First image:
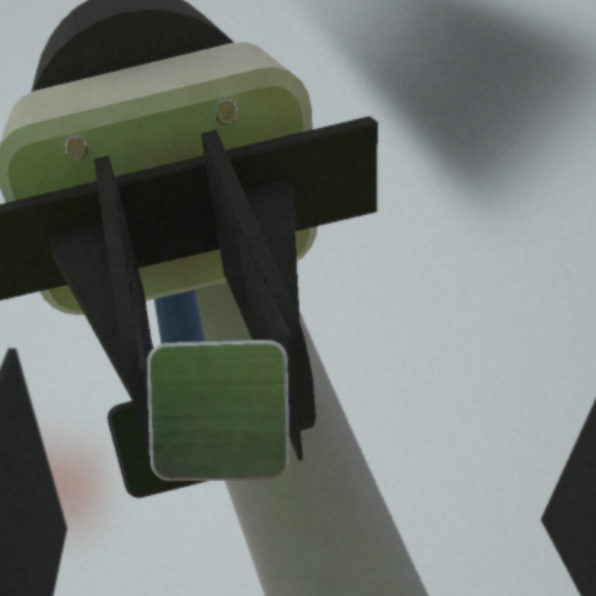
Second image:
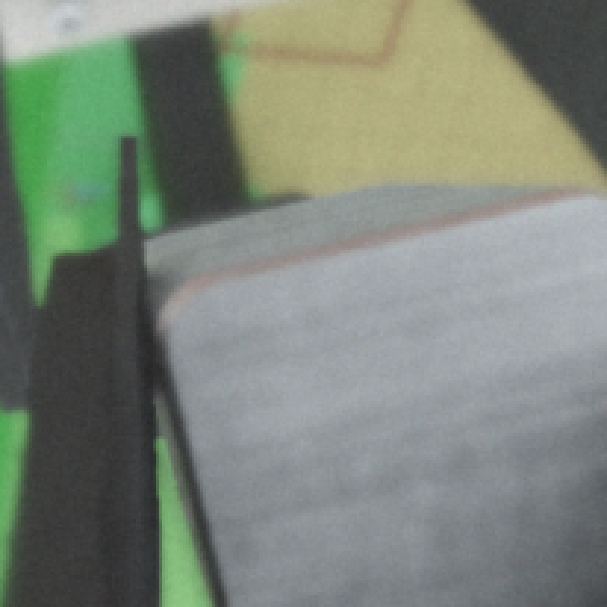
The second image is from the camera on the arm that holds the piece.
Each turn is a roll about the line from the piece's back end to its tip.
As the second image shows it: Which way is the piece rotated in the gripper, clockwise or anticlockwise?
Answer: Anticlockwise
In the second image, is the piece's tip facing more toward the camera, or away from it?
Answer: Away
